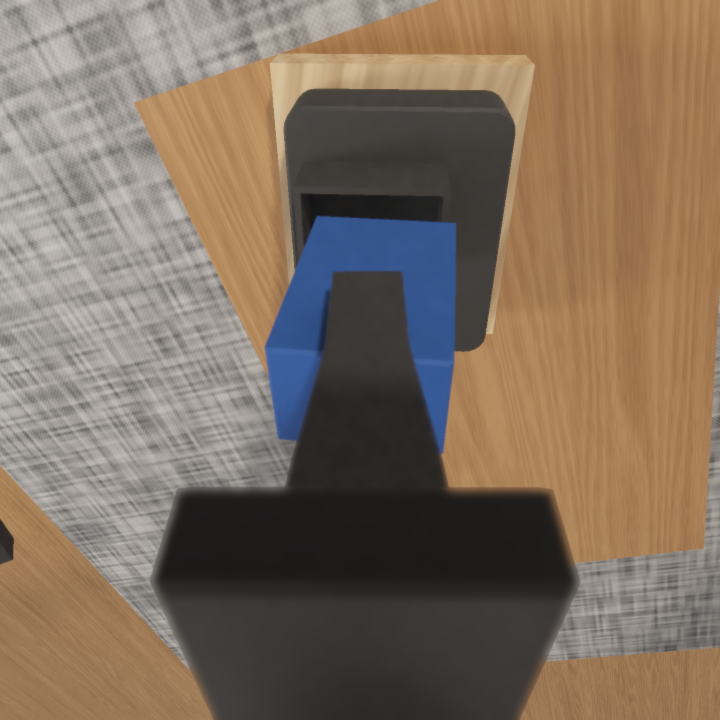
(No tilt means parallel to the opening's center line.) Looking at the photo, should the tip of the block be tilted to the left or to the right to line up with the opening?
To the left.
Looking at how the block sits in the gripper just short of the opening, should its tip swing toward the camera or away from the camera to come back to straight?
Its tip should swing 4° away from the camera.
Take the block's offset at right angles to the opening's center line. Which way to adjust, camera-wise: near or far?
Near.
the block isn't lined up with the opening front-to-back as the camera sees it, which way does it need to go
forward, toward the camera
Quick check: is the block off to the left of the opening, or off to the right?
It's off to the right.
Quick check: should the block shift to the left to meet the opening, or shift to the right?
It should shift to the left.
